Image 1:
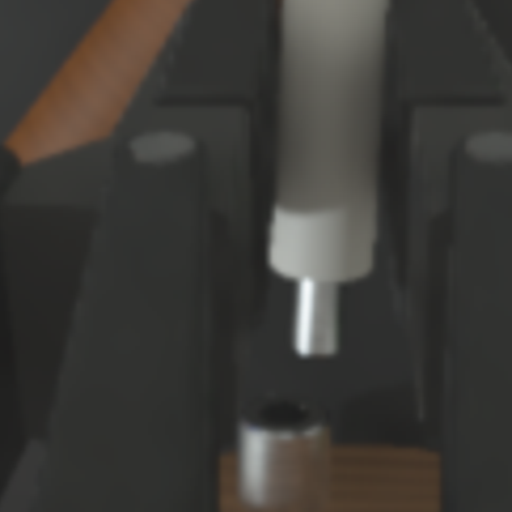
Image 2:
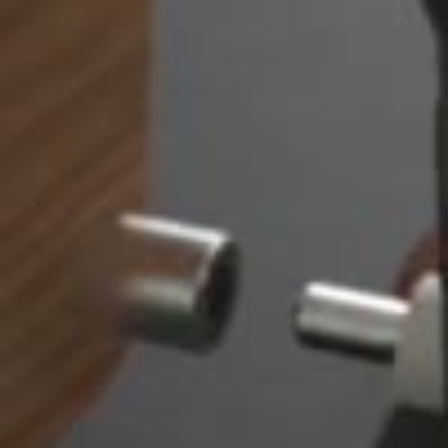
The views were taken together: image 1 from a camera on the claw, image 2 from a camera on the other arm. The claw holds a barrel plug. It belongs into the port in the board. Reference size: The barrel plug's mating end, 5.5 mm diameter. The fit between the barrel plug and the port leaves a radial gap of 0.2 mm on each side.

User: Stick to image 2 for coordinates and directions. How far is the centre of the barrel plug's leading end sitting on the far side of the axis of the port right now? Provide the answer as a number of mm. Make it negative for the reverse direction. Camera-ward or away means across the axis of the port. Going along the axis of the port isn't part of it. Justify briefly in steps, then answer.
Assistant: Image 2: tip at (301, 314), port at (219, 295)
Image 1: tip at (315, 350), port at (284, 413)
Let g be the gap along the axis, d the offset away from image 2's camera, and s the offset downward in image 2
s ≈ 0.2 mm
In image 2 it looks 7.4 mm out along the axis: 0.95 g + 0.33 d = 7.4
In image 1 it looks 3.5 mm across the axis (right is positive): -0.88 d + 0.48 s = 3.5
Solving: g = 9.1 mm, d = -3.9 mm
Final answer: -3.9
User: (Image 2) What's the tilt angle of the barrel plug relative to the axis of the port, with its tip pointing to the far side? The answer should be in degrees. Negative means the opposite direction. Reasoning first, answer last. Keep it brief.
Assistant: If it were straight, the barrel plug would be seen about 73° from end-on
It's seen about 70° from end-on
Its tail end leans 73 - 70 = 3° to the near side, so its tip points to the far side
Final answer: 3
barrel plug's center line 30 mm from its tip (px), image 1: (330, 98)
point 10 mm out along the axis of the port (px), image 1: (285, 337)
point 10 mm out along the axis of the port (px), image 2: (323, 316)
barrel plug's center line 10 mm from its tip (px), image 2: (407, 337)
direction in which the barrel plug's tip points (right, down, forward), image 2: [-0.94, -0.20, 0.27]
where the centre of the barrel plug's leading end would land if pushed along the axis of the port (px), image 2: (204, 294)
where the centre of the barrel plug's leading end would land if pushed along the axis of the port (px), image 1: (314, 420)
